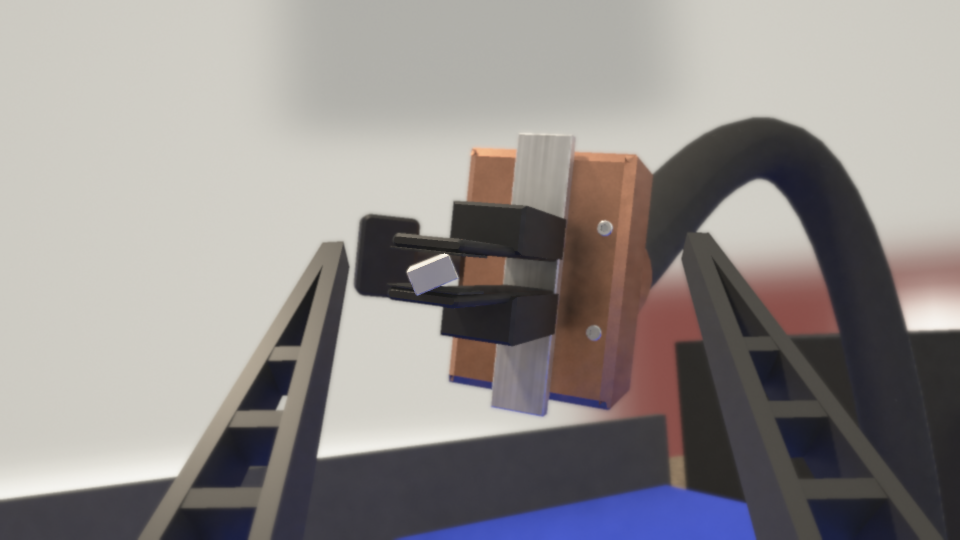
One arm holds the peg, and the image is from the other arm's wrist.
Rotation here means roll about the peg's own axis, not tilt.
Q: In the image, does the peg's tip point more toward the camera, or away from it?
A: toward

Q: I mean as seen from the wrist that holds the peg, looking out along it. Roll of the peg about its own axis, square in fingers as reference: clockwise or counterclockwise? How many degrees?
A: 28° clockwise
